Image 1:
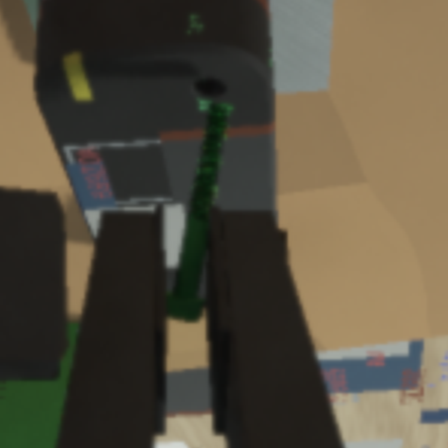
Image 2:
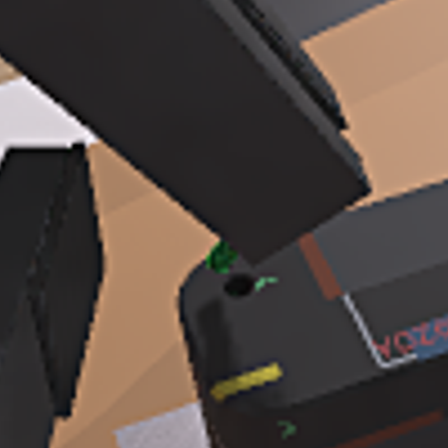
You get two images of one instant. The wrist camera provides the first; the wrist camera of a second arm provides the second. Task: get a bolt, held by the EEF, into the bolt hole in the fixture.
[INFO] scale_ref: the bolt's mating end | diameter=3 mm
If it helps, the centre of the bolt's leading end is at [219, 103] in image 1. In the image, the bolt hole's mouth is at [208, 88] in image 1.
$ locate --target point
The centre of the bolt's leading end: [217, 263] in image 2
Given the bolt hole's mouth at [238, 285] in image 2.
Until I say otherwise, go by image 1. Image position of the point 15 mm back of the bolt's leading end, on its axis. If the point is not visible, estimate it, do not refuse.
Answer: [195, 239]
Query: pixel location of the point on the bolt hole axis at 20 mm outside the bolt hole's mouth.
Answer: [213, 252]
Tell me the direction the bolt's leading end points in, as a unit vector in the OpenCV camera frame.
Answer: [0.17, -0.98, -0.13]
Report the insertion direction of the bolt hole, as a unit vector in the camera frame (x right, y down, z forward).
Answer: [0.00, -0.91, 0.42]
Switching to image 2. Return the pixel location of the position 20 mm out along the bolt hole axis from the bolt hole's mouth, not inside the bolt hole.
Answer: [214, 157]
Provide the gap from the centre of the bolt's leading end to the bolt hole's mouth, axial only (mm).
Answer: 3.2
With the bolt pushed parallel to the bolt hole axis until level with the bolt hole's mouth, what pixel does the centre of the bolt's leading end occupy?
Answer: [220, 282]
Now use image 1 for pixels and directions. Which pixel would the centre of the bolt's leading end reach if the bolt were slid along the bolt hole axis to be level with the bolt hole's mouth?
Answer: [218, 78]
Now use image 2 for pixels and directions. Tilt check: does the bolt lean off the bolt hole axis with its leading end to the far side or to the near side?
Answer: Far side
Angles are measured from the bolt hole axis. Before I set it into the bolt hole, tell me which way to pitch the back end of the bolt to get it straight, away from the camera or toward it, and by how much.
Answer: Away from the camera by 11°
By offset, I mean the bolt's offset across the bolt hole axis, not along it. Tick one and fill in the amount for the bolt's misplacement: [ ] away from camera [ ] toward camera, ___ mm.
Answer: Away from camera, 1.0 mm
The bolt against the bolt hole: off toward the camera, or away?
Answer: away
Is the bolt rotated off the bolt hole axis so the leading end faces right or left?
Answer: Left
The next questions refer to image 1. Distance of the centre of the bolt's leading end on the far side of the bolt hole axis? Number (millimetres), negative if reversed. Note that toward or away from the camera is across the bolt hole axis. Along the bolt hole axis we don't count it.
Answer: -1.8
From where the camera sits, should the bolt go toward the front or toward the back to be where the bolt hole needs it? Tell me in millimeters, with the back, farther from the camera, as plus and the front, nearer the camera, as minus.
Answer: +1.8 mm
